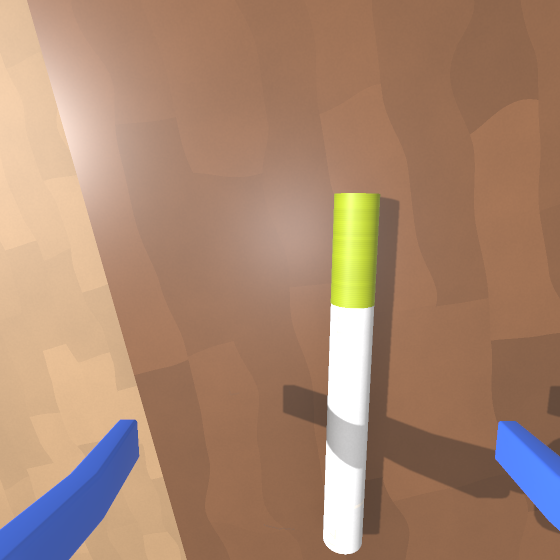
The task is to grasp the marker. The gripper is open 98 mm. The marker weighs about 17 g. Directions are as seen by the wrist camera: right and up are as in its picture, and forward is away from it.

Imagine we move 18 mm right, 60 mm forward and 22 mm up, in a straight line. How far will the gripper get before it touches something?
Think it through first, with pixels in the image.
Path of the gripper's tip: [317, 439] to [347, 332]
Height above the table: 55 mm to -8 mm
After 59 mm, a finger hits the table at [470, 327].
Answer: About 59 mm

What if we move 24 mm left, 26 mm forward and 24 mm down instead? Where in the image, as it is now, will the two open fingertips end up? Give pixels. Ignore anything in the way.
[93, 480] and [385, 481]

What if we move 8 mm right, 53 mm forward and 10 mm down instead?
[203, 414] and [448, 415]

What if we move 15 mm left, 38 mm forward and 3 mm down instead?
[131, 408] and [400, 409]

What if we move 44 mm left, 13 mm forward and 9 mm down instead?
[7, 452] and [329, 454]
